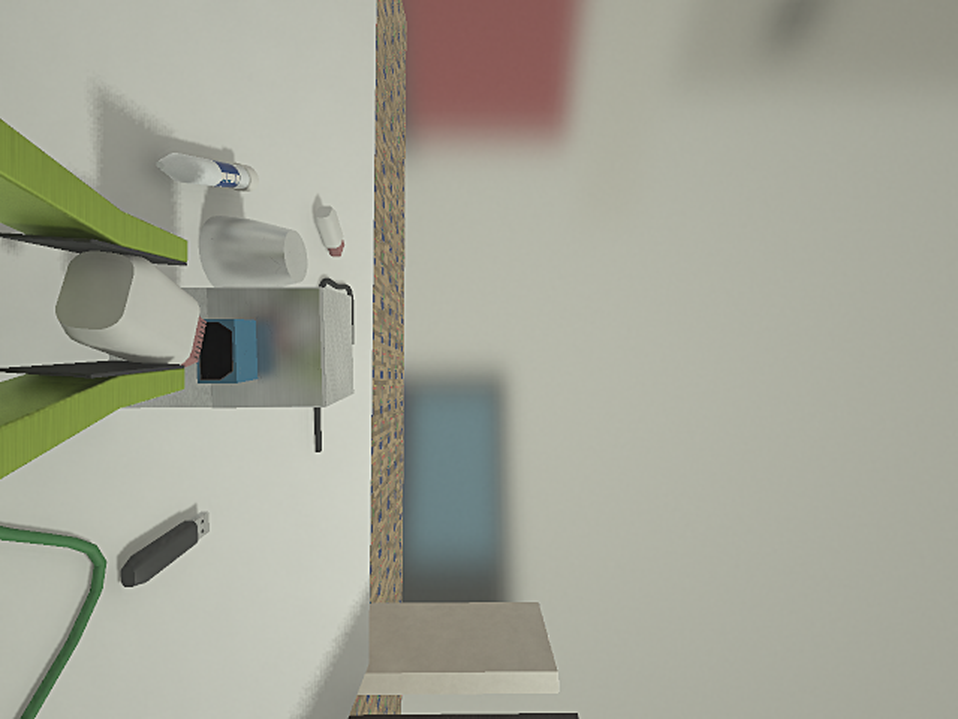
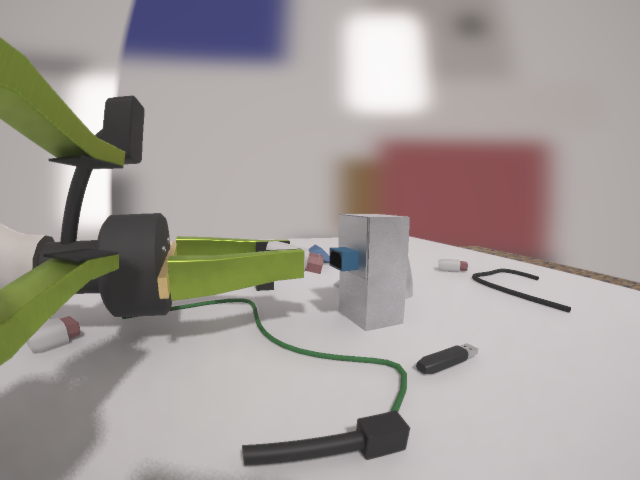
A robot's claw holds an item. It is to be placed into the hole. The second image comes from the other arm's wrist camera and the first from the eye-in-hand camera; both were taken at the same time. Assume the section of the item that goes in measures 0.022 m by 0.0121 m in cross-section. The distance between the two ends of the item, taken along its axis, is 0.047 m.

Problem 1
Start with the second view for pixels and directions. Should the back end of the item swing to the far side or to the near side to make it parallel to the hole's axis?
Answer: Near side
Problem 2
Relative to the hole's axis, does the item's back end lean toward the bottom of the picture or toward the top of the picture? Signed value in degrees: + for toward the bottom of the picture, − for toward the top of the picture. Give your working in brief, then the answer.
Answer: Tip at [321, 263]
10 mm back along its center line: [309, 261]
If it were straight, that would be at [310, 264]
The difference has a component of 3.5 px toward the top of the picture
At about 1.21 px/mm, that's 3.5 / 1.21 = 2.9 mm
Its back end leans asin(2.9 / 10) = 17° that way, so its tip points toward the bottom of the picture
=> -17
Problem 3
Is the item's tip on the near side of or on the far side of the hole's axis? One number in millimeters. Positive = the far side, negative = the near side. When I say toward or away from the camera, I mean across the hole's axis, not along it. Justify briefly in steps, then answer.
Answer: The second view: tip at [321, 263], hole at [335, 259]
The first view: tip at [183, 340], hole at [215, 351]
Let g be the gap along the axis, d the offset away from the second view's camera, and s the offset downward in the second view
s ≈ 3.2 mm
In the second view it looks 12.1 mm out along the axis: 0.91 g + 0.41 d = 12.1
In the first view it looks -4.8 mm across the axis (down is positive): -0.99 d + 0.15 s = -4.8
Solving: g = 10.9 mm, d = 5.3 mm
=> 5.3
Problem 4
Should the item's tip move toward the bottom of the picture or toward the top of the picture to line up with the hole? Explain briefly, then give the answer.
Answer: Tip at [321, 263], hole at [335, 259]
Gap along the axis ≈ 10.9 mm
Pushed straight in, it lands at [333, 263]
Its miss has a component of 3.8 px toward the bottom of the picture
Scale that way ≈ 1.19 px/mm
Offset = 3.8 / 1.19 = 3.2 mm
=> Up
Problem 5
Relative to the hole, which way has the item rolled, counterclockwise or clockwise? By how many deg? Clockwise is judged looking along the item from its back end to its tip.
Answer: 4 deg clockwise
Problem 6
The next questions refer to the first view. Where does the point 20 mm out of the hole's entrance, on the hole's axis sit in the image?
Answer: [176, 353]
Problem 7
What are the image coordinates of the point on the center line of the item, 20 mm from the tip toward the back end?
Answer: [154, 322]
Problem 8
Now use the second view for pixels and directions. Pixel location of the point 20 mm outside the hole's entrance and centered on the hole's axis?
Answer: [312, 260]
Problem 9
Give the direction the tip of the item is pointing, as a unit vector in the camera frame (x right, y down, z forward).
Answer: [0.97, 0.23, 0.11]
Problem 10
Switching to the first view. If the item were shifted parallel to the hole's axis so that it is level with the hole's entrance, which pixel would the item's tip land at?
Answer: [204, 339]
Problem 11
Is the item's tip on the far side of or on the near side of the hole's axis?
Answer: Far side
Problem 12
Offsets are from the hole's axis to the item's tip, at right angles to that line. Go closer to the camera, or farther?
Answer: Closer.
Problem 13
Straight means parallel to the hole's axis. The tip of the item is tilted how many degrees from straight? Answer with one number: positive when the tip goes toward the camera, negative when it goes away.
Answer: -15°
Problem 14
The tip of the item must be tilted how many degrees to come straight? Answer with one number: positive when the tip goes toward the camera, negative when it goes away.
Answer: +15°
